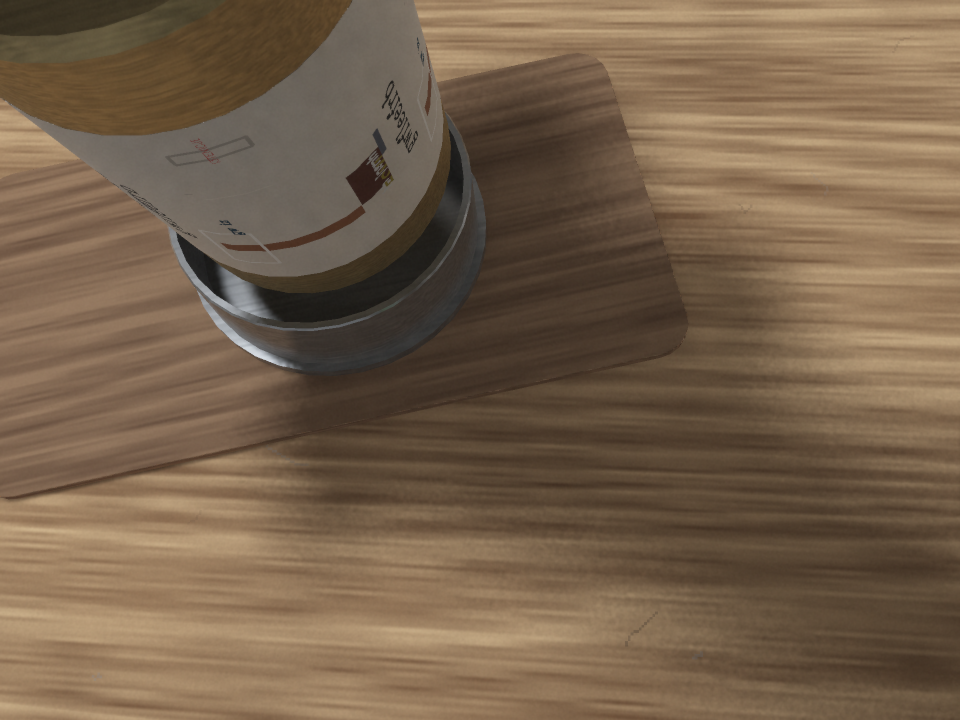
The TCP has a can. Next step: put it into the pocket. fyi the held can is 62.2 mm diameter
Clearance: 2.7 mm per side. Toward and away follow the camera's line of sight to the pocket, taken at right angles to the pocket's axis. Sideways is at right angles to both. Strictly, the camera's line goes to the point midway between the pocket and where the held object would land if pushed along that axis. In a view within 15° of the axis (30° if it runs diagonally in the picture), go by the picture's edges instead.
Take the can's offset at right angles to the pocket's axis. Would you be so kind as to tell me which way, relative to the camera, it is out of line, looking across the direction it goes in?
Away from the camera
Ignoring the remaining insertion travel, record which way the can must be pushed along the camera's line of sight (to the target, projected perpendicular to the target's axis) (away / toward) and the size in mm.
Toward, 1.9 mm
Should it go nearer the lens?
Yes
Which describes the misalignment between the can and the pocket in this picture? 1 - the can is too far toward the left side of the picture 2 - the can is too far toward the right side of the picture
2
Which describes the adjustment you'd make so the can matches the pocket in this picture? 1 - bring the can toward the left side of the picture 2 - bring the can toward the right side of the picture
1
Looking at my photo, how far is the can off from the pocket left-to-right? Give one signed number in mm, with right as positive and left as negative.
+1.7 mm
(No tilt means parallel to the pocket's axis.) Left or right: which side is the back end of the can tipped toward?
Left
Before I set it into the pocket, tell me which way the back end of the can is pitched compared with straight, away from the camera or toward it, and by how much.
Toward the camera by 9°
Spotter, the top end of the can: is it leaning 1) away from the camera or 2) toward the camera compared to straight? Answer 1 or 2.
2
